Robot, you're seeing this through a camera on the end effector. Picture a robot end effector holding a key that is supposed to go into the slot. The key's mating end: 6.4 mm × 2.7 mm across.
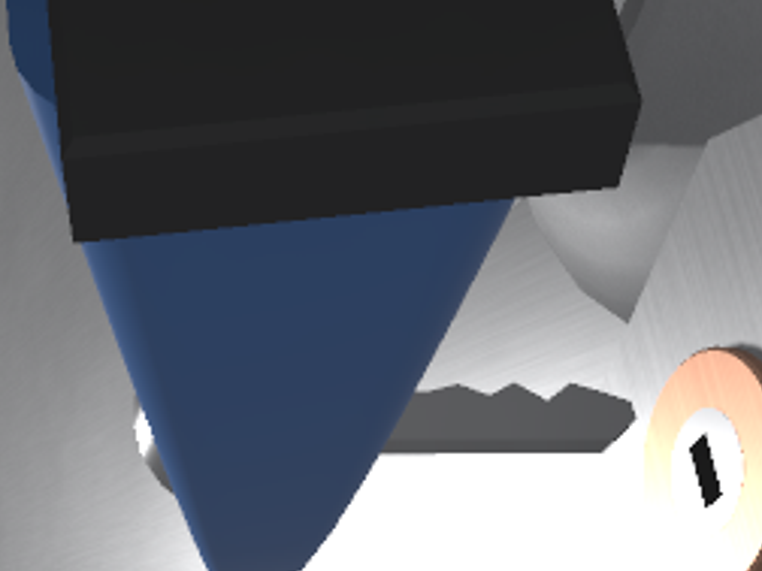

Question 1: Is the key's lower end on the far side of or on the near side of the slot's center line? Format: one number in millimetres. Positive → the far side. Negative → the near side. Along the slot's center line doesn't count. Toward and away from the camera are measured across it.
2

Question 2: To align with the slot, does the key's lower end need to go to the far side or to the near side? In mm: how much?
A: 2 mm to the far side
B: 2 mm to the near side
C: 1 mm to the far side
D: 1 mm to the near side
B
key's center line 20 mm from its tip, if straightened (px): (440, 405)

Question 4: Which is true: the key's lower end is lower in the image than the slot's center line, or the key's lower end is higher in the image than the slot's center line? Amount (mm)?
5 mm higher

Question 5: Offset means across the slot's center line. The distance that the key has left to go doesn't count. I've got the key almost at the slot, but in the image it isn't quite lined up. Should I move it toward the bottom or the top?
bottom
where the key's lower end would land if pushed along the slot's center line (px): (696, 421)
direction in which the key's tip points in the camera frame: [0.96, 0.00, 0.29]
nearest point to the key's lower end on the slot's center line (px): (636, 467)
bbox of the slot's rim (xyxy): [689, 431, 723, 510]
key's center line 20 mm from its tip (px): (437, 417)

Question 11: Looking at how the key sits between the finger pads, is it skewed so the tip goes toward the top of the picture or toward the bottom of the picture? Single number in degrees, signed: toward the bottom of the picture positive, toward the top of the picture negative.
-2
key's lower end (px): (628, 417)
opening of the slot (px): (706, 471)
